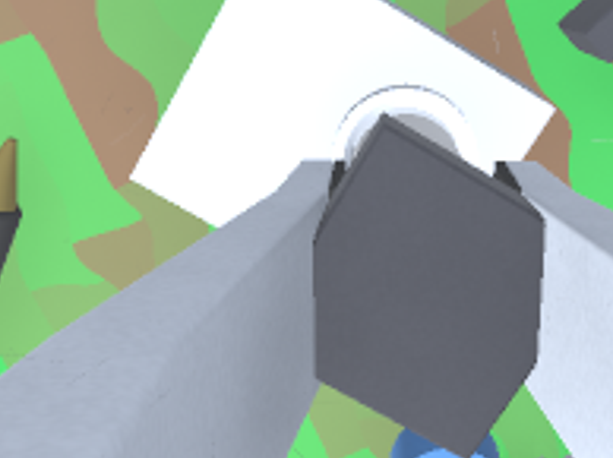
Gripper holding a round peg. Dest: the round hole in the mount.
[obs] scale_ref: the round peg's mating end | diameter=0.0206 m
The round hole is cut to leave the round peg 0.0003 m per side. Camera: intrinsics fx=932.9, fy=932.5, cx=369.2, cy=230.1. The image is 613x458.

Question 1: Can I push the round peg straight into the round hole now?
Yes. It's lined up and straight, so push it straight in.
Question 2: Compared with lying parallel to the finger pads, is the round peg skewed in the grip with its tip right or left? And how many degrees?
0°
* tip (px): (406,167)
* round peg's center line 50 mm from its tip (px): (418,245)
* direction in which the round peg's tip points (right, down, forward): [0.00, -0.28, 0.96]
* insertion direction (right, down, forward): [0.01, -0.28, 0.96]
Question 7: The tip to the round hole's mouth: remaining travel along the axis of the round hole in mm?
Can't tell exactly from nearly end-on: about 0 to 14 mm. A look from the side would settle it.
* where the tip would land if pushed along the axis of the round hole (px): (405,161)
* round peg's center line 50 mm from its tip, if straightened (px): (417,245)
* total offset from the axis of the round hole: 0.1 mm
